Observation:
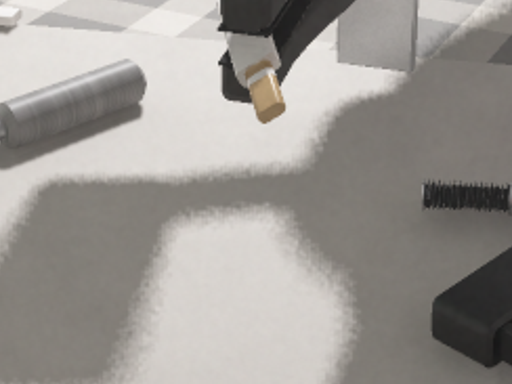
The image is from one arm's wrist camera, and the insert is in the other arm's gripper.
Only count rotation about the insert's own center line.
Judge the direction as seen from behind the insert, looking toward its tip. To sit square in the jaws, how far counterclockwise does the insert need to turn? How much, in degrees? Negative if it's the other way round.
30
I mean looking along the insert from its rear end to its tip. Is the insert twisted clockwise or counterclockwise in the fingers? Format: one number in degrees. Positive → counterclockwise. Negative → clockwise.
-30
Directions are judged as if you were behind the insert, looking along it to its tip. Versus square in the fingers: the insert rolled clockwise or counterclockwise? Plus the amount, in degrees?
clockwise, 30°
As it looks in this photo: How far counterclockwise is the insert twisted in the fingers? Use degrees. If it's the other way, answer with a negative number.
30
